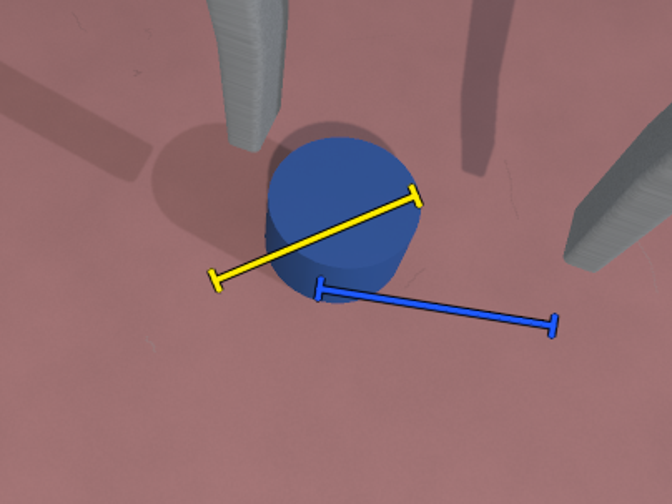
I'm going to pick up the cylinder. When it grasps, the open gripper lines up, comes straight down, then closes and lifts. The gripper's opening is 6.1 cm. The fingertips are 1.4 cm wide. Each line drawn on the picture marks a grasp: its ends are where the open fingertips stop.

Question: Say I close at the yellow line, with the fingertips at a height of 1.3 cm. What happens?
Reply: It's held firmly, and lifts cleanly.
